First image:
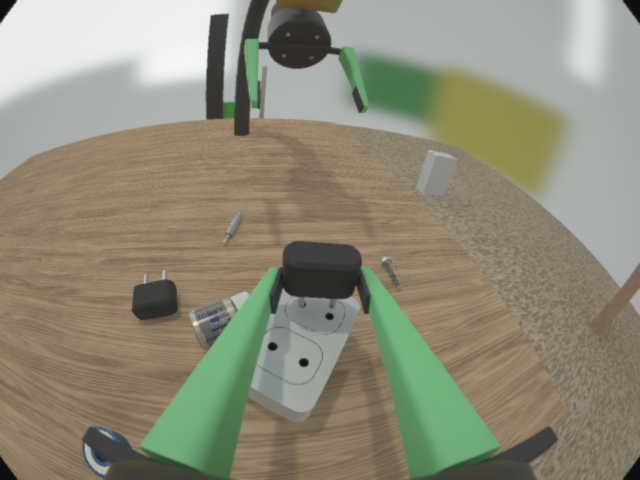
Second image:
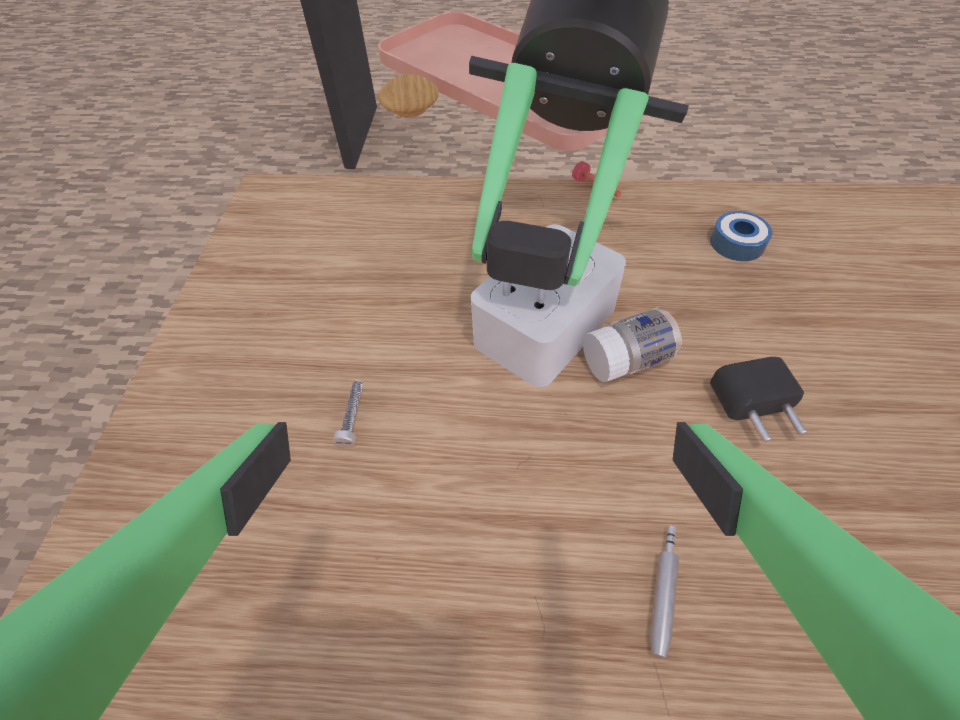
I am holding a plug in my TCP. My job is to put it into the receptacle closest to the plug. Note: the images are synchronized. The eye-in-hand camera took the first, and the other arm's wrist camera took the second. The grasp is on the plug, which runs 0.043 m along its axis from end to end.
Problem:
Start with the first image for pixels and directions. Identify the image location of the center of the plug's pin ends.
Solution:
(316, 305)
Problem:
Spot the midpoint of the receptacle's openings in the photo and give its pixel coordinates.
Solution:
(315, 310)
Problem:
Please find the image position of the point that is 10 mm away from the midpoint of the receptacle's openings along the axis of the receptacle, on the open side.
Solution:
(317, 300)
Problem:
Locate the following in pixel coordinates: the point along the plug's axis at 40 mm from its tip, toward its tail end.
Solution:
(322, 256)
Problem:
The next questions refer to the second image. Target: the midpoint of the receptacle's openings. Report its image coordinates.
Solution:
(524, 296)
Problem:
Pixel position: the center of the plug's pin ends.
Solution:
(523, 297)
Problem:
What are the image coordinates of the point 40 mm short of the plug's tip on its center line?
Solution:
(529, 240)
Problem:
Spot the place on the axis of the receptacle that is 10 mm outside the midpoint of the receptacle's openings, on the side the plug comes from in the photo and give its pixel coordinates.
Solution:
(525, 283)
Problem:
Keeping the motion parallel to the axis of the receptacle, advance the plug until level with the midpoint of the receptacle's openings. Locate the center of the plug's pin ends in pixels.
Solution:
(523, 299)
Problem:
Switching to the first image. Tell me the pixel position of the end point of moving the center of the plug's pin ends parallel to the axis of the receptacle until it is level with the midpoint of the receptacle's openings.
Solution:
(315, 307)
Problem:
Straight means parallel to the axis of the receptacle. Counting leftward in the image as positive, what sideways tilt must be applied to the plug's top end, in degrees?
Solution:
-2°
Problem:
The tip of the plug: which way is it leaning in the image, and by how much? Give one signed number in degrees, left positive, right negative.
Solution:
-2°
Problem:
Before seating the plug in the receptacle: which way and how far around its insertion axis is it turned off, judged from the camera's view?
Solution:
counterclockwise 25°
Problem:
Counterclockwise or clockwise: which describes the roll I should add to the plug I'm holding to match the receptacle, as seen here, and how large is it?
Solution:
Clockwise, 25°.
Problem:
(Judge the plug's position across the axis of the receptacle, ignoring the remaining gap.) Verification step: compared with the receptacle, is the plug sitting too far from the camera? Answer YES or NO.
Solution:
YES
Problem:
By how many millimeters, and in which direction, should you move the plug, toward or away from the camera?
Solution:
2.2 mm toward the camera
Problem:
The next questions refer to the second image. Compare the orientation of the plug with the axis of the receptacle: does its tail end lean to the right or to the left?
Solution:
Right
